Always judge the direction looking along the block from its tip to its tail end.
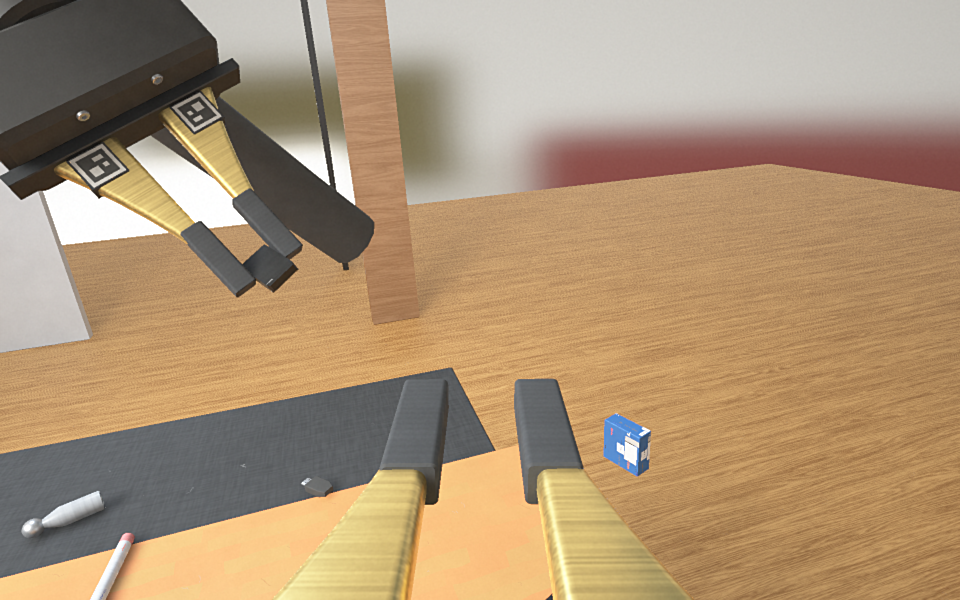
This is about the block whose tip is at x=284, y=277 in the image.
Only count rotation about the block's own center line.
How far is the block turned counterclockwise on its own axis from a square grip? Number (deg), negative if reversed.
8

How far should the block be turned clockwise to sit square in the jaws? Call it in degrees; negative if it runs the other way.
8
